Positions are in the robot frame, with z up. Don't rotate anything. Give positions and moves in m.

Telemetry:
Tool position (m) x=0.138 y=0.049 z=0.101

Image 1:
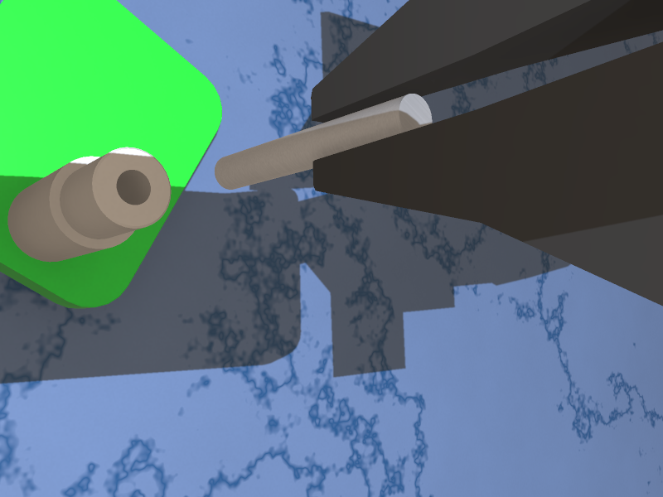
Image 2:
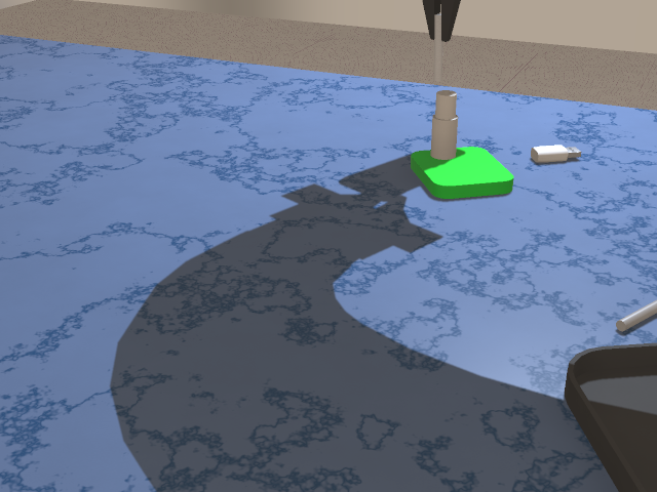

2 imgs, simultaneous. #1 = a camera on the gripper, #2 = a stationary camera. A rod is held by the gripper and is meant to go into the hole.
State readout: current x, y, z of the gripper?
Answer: x=0.138 y=0.049 z=0.101
